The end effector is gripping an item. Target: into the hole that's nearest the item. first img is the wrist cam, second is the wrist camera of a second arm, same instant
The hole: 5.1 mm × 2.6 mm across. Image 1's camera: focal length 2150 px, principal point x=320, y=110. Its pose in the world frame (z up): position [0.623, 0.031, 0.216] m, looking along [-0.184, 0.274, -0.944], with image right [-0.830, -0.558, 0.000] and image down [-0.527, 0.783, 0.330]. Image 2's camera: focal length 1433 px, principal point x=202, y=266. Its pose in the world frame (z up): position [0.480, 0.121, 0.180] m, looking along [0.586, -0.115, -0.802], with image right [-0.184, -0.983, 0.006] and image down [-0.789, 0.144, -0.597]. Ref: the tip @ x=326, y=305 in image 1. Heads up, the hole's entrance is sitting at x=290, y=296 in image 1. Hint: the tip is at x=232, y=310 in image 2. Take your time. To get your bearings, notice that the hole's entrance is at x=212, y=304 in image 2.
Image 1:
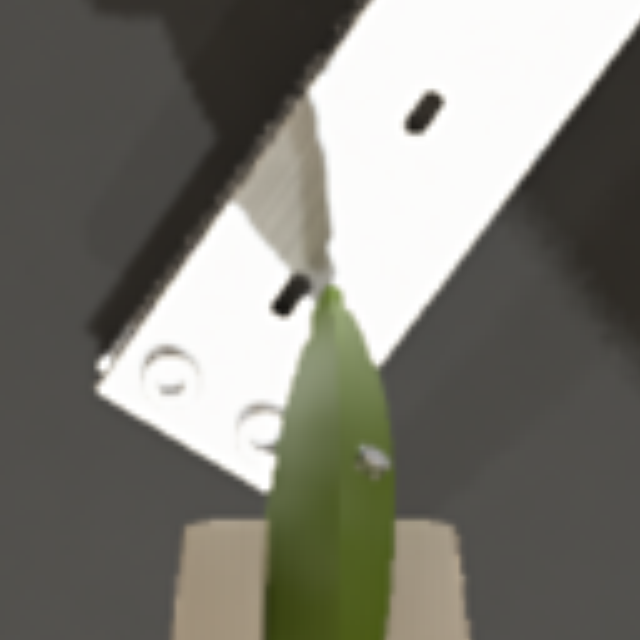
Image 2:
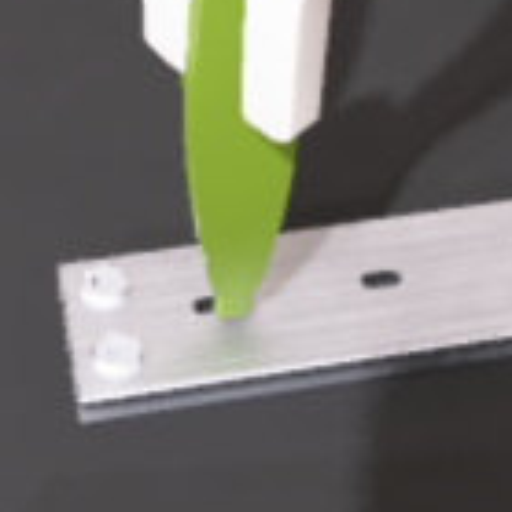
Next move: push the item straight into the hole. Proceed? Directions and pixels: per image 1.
Not yet. Turn the item 2° clockwise, as seen from its rear end. Move the item 3.4 mm to the left. Then guide it straight in.
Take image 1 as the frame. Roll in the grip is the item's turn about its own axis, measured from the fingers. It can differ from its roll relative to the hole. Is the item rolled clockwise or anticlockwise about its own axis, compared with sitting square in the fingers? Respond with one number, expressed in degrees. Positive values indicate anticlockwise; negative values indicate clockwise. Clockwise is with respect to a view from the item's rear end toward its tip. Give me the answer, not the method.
-32
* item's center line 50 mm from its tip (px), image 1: x=328, y=604
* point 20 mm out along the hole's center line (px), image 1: x=286, y=395
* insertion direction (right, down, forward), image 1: [0.00, -0.33, 0.94]
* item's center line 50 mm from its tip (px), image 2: x=245, y=9
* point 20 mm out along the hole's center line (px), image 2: x=215, y=203
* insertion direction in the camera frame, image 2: [-0.01, 0.60, 0.80]
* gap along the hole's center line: 2.0 mm
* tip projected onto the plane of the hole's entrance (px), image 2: x=232, y=320
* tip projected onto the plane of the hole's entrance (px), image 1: x=326, y=296
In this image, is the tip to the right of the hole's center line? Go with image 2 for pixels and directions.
yes
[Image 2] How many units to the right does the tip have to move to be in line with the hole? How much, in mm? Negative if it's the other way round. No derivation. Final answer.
-2.5
